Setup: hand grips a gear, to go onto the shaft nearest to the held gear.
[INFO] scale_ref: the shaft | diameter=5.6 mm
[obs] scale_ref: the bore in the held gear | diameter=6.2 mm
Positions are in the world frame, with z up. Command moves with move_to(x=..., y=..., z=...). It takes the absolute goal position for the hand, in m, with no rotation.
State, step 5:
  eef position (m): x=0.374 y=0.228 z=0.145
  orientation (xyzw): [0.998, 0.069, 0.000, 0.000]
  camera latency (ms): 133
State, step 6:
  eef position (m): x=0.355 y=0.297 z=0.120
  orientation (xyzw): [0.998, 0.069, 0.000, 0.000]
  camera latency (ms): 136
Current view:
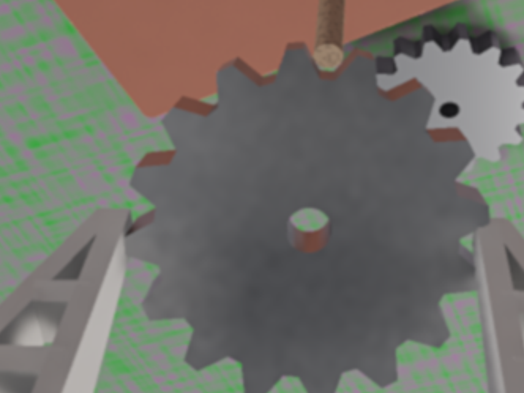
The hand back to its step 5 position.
move_to(x=0.374, y=0.228, z=0.145)

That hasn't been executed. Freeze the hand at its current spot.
move_to(x=0.355, y=0.297, z=0.120)

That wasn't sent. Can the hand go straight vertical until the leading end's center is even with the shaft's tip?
move_to(x=0.355, y=0.297, z=0.077)

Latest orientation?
[0.998, 0.069, 0.000, 0.000]
